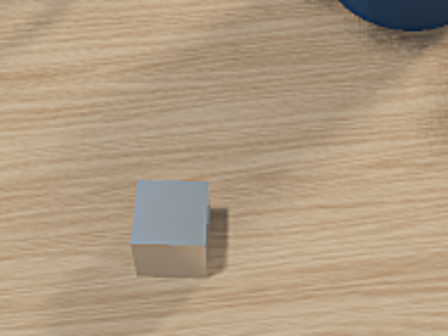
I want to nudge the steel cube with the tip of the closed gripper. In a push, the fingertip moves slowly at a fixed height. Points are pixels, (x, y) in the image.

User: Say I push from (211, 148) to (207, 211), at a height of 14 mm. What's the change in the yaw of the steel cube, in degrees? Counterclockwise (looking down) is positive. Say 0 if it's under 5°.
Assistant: -22
